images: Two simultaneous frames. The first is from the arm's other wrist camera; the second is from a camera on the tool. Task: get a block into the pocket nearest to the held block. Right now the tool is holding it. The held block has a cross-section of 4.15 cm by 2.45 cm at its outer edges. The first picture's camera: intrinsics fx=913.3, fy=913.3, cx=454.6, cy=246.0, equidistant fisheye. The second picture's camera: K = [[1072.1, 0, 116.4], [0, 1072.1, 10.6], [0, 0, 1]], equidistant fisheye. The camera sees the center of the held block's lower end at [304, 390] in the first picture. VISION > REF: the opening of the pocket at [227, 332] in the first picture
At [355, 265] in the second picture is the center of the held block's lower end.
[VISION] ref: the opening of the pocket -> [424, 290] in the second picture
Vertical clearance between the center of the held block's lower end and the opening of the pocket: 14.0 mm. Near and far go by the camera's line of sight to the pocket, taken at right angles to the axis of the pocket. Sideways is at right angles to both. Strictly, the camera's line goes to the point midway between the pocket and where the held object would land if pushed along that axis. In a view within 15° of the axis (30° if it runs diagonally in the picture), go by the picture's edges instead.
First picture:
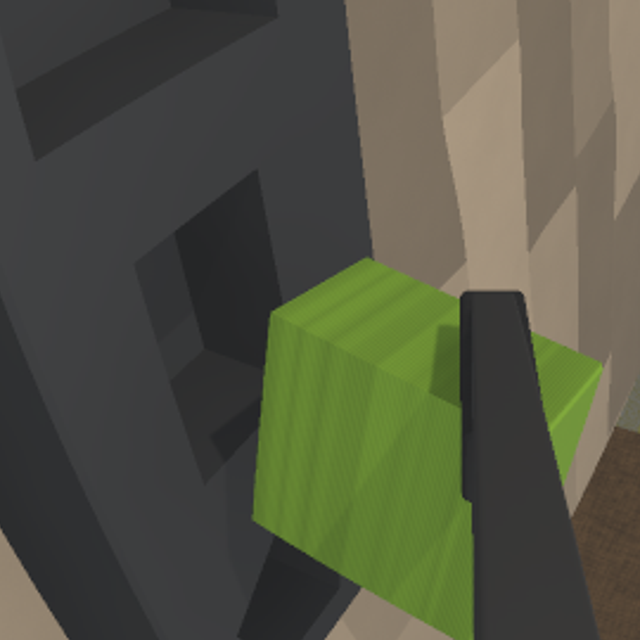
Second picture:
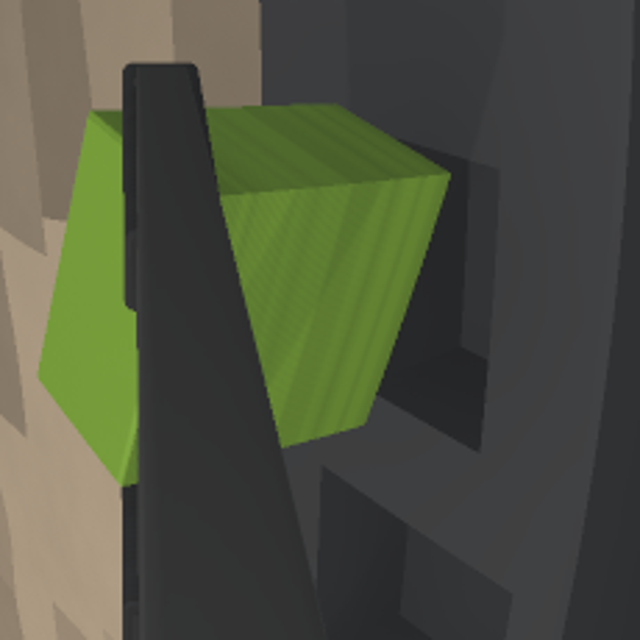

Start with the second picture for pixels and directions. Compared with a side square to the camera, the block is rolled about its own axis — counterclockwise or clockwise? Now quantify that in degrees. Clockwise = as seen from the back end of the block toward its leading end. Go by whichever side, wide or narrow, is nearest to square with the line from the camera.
clockwise, 35.4°

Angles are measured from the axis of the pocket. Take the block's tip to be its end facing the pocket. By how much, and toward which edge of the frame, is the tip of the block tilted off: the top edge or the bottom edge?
5.6° toward the bottom edge

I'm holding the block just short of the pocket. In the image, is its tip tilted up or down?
Down

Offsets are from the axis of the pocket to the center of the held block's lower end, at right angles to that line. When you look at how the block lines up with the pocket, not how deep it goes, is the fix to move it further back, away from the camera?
Yes

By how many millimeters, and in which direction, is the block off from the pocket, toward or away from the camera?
3.4 mm toward the camera

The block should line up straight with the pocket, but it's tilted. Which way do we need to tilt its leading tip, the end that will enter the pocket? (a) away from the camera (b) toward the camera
b

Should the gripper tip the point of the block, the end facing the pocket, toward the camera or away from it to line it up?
Toward the camera

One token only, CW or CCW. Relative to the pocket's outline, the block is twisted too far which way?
CW

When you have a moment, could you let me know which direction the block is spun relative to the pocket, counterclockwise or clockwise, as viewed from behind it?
Clockwise

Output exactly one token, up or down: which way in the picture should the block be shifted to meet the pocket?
down

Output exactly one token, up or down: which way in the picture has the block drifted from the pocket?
up
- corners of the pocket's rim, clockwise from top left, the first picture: [133, 263], [257, 167], [299, 382], [204, 485]
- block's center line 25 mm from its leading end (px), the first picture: [434, 459]
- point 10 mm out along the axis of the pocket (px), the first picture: [275, 348]
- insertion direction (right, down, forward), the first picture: [-0.89, -0.22, 0.40]
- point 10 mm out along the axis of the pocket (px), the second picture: [376, 307]
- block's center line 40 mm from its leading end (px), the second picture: [122, 298]
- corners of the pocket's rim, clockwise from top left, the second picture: [366, 129], [500, 169], [479, 454], [361, 385]
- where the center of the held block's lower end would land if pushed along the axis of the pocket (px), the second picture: [424, 243]
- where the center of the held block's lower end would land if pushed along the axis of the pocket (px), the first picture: [238, 366]
